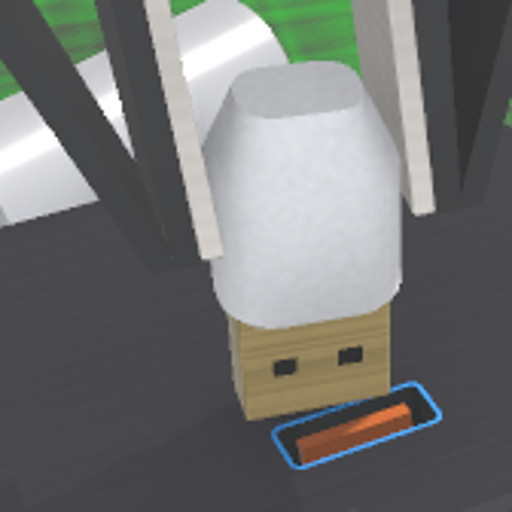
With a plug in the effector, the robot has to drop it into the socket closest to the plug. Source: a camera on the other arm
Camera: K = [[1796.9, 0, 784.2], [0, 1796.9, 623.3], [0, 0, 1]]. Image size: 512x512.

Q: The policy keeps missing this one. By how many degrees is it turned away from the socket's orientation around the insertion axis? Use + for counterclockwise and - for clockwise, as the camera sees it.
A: -8°
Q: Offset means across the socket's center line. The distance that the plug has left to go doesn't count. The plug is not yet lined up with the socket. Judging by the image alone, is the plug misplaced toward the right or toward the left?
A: Toward the left
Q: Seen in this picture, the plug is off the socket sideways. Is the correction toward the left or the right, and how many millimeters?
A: Toward the right, 3.1 mm
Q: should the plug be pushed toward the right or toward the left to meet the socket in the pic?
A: toward the right
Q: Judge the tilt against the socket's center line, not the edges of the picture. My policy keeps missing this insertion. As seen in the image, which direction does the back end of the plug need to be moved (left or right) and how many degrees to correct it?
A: Left, 5 degrees
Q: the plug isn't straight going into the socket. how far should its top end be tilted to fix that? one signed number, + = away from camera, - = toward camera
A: +8°
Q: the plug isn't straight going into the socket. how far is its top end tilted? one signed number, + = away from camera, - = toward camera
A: -8°
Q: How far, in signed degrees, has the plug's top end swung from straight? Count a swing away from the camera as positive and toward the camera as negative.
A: -8°
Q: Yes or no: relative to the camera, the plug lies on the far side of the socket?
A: Yes
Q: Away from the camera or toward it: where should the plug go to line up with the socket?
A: Toward it
